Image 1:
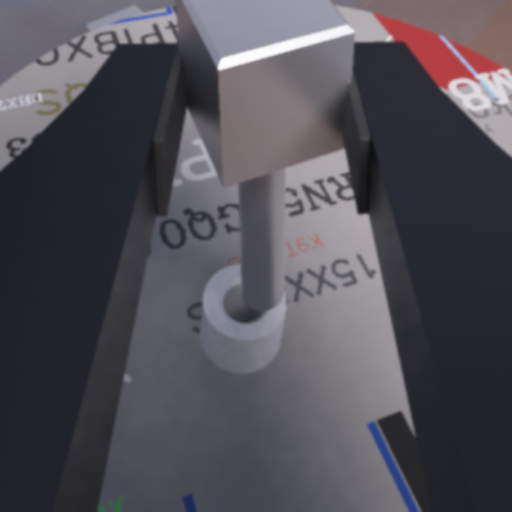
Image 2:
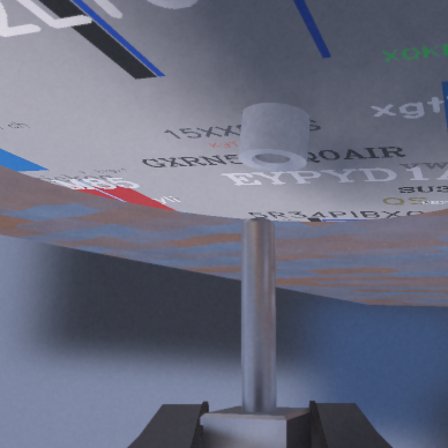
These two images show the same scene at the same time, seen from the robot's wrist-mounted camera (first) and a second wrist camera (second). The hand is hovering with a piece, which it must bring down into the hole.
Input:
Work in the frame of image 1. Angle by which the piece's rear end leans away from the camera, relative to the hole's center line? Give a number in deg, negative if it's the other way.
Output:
-2
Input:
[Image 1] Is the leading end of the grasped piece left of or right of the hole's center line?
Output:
right
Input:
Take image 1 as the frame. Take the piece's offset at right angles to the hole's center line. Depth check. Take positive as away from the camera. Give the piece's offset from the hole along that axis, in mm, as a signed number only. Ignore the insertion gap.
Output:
-6.6
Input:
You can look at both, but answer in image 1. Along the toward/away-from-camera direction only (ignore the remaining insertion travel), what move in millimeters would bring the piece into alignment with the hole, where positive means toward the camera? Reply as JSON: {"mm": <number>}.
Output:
{"mm": -6.6}
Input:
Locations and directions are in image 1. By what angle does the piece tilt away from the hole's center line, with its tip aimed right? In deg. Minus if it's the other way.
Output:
5
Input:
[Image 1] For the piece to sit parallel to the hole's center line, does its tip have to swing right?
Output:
no
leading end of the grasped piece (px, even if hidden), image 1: (262, 293)
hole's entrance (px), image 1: (244, 300)
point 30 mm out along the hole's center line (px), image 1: (264, 127)
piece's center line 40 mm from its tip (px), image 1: (260, 18)
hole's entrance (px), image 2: (272, 160)
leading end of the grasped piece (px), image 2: (257, 221)
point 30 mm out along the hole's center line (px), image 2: (256, 352)
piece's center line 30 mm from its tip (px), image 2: (259, 432)
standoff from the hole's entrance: 11.1 mm
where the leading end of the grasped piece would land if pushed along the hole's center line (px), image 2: (264, 144)
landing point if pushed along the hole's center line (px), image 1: (255, 352)
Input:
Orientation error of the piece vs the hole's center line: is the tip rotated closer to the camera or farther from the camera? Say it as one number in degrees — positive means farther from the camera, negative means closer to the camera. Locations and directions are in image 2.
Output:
2
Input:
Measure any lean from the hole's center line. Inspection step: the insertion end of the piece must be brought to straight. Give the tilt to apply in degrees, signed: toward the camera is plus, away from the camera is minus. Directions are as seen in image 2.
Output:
2°
